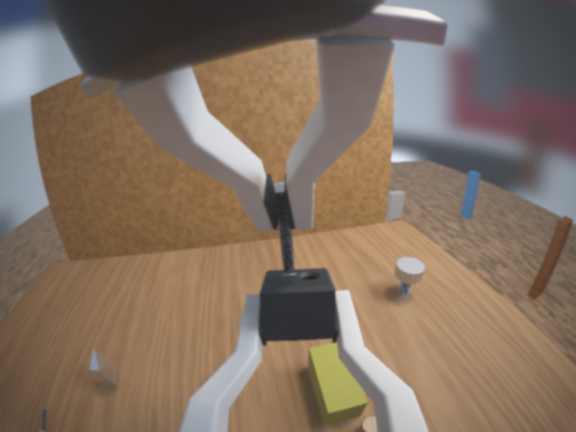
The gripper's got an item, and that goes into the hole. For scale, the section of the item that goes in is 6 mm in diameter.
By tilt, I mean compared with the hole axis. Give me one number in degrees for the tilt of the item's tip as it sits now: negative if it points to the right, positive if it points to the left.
-3°
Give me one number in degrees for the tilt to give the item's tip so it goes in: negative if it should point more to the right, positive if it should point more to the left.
+3°
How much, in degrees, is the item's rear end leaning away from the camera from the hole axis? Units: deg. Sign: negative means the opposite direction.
+22
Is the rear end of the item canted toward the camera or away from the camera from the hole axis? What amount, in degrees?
away, 22°
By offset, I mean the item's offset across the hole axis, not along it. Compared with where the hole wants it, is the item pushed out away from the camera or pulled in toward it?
Pulled in
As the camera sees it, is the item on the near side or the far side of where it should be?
the near side
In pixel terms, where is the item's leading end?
(289, 275)
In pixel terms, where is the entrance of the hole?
(309, 275)
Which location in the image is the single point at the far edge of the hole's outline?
(308, 272)
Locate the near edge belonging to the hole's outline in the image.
(309, 278)
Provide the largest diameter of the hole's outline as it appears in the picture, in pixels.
16 px
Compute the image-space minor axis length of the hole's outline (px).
6 px
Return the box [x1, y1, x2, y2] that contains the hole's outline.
[301, 272, 317, 278]
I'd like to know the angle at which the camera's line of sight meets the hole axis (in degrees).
68°
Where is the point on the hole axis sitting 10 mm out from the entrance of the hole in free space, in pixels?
(308, 253)
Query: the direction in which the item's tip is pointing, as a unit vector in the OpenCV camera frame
[0.09, 0.97, -0.24]
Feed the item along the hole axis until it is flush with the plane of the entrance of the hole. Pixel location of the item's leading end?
(289, 282)
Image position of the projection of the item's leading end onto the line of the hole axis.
(309, 269)
